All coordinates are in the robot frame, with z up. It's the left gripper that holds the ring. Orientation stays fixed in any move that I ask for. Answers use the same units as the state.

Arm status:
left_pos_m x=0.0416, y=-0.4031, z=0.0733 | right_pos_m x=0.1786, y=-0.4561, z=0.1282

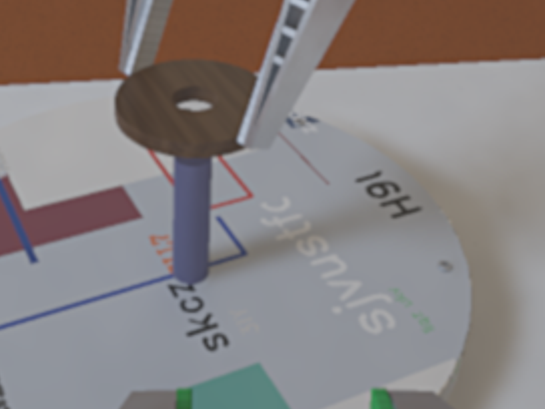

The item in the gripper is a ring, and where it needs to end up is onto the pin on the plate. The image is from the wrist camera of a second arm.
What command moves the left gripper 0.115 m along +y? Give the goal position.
x=0.0416, y=-0.2881, z=0.0733
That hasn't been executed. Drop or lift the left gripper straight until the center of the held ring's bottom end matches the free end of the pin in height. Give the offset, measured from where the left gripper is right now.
x=0.0000, y=0.0000, z=-0.0143
